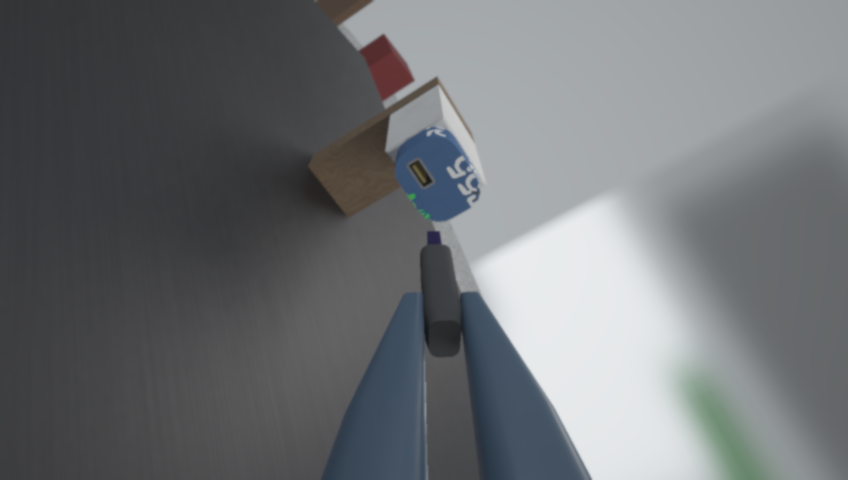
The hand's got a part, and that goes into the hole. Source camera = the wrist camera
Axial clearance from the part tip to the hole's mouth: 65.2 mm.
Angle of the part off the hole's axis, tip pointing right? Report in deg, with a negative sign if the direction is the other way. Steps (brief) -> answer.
Tip at (433, 246)
50 mm back along its center line: (444, 335)
If it were straight, that would be at (439, 340)
The difference has a component of 5.1 px right
At about 3.79 px/mm, that's 5.1 / 3.79 = 1.3 mm
Its back end leans asin(1.3 / 50) = 1° that way, so its tip points left
Final answer: -1
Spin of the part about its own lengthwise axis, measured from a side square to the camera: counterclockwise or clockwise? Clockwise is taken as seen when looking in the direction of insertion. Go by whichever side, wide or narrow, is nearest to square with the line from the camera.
Clockwise
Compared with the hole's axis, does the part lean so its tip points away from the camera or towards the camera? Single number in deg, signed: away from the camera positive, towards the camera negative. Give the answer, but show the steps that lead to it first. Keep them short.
If it were straight, the part would be seen about 30° from end-on
It's seen about 28° from end-on
Its back end leans 30 - 28 = 2° towards the camera, so its tip points away from the camera
Final answer: 2
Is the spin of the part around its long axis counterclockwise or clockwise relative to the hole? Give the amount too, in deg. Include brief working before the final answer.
Across its tip, its midline runs from (427, 246) to (440, 245)
Matched to the hole, that would run from (428, 249) to (439, 242)
So it's rolled about 32° clockwise
Final answer: Clockwise, 32°
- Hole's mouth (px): (420, 173)
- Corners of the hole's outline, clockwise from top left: (408, 165), (418, 159), (433, 181), (423, 187)
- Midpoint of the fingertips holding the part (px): (441, 304)
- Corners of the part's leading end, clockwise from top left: (426, 230), (440, 230), (439, 261), (427, 261)
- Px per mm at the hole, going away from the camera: 2.1
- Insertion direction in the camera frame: [-0.01, -0.48, 0.88]
